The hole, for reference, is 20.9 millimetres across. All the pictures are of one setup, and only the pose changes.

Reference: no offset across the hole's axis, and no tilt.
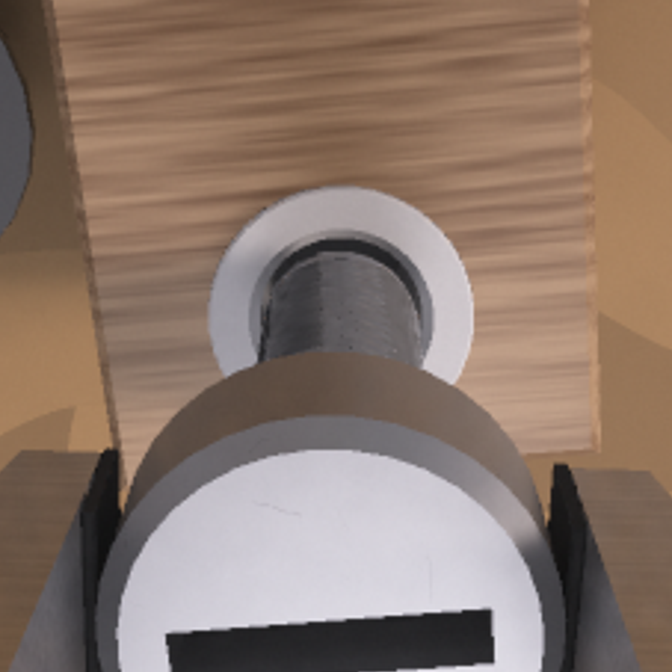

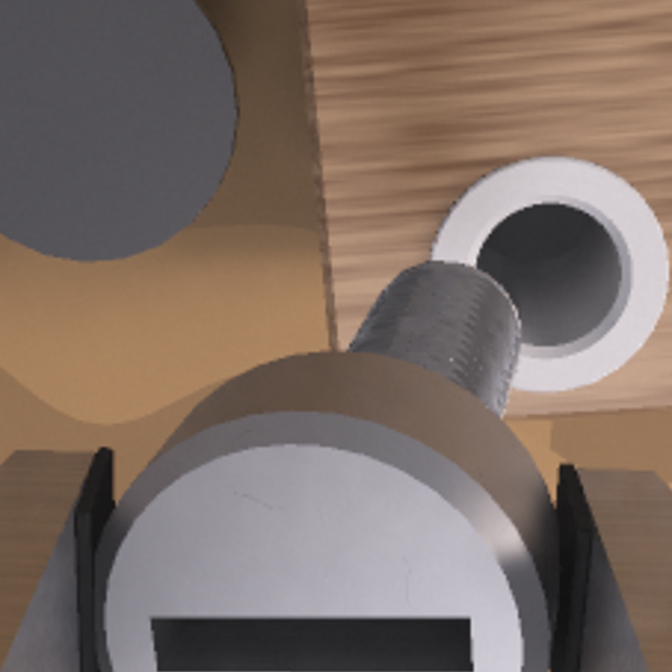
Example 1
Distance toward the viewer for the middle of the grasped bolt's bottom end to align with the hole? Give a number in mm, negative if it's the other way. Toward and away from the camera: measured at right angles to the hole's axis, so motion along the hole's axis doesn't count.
-2.2

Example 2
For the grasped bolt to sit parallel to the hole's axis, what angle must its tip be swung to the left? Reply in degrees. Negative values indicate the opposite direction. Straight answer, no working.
7
